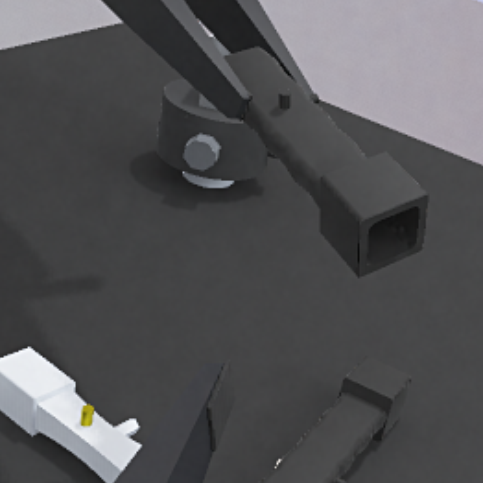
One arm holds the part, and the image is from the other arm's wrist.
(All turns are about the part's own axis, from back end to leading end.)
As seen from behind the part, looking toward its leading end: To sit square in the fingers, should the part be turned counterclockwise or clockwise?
counterclockwise

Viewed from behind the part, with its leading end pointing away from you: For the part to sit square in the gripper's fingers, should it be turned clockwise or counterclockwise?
counterclockwise
